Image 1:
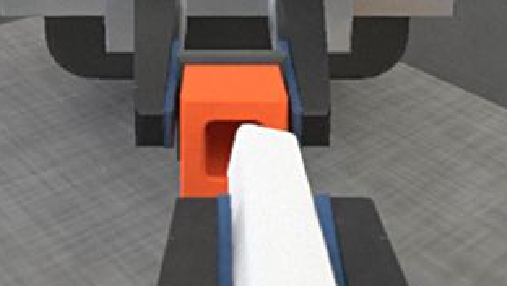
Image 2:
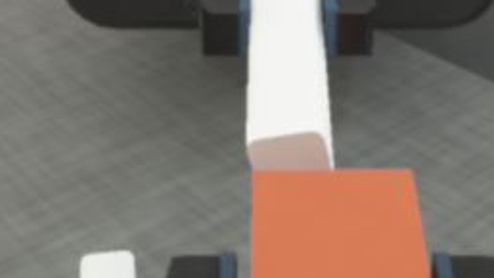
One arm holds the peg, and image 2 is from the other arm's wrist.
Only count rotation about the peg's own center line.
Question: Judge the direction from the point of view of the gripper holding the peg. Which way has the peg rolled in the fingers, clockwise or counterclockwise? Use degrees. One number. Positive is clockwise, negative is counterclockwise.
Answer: 12
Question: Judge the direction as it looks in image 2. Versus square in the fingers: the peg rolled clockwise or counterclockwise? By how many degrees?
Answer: Counterclockwise, 12 degrees
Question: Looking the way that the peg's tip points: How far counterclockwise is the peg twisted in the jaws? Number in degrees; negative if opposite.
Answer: -12
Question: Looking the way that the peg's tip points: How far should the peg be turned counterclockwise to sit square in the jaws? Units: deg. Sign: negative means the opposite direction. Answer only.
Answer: 12
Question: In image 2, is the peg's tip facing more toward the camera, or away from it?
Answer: Toward
